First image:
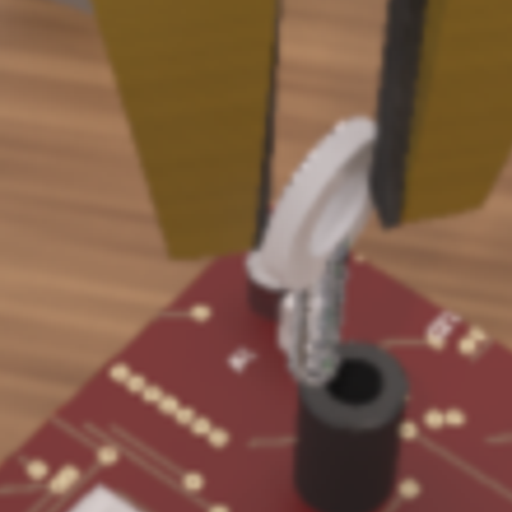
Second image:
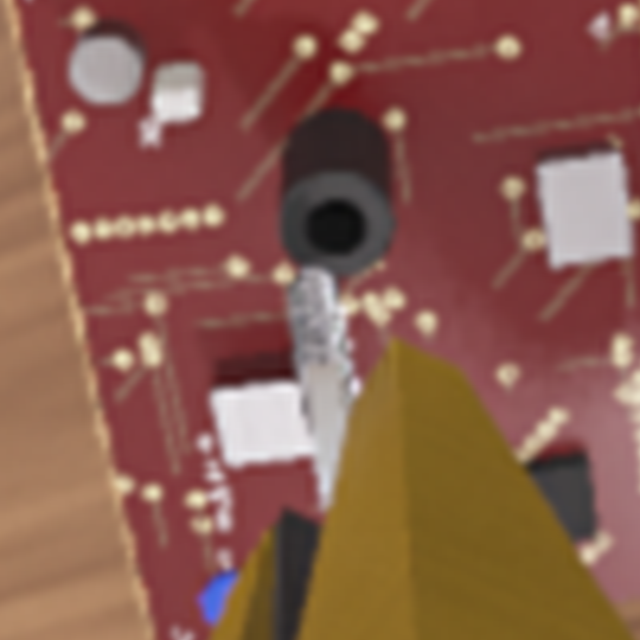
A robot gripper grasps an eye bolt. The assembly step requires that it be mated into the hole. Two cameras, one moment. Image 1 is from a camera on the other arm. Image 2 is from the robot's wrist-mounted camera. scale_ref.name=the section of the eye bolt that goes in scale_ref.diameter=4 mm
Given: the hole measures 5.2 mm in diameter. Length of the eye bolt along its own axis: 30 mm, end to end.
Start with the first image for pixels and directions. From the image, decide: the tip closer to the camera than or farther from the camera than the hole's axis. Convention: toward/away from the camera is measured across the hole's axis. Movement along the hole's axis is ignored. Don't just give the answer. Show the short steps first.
The first image: tip at [312, 365], hole at [354, 381]
The second image: tip at [312, 287], hole at [336, 227]
Let g be the gap along the axis, d the offset away from the first image's camera, and s the offset to the right in the first image
s ≈ -3.7 mm
In the first image it looks 1.0 mm out along the axis: 0.6 g + 0.8 d + 0.01 s = 1.0
In the second image it looks 4.7 mm out along the axis: 0.42 g - 0.68 d - 0.6 s = 4.7
Solving: g = 3.6 mm, d = -1.4 mm
Answer: closer

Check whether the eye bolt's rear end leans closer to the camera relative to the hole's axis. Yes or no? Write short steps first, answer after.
Tip at [312, 365]
30 mm back along its center line: [332, 151]
If it were straight, that would be at [333, 113]
The difference has a component of 35.6 px closer to the camera
At about 10.37 px/mm, that's 35.6 / 10.37 = 3.4 mm
Its rear end leans asin(3.4 / 30) = 7° that way, so its tip points farther from the camera
Answer: yes

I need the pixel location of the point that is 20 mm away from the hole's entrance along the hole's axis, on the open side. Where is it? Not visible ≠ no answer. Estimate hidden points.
[371, 227]

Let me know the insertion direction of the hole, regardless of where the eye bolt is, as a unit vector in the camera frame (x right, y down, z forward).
[-0.07, 0.57, 0.82]

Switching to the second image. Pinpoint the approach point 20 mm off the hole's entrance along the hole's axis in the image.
[335, 346]

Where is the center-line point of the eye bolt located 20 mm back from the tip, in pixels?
[332, 432]

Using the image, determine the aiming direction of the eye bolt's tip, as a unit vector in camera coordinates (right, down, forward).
[-0.08, -0.30, 0.95]

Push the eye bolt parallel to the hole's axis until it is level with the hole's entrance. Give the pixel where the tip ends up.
[313, 267]

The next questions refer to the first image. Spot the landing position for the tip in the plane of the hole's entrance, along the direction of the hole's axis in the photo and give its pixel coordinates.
[309, 391]

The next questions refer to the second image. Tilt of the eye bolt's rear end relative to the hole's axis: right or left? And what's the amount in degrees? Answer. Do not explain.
right, 5 degrees
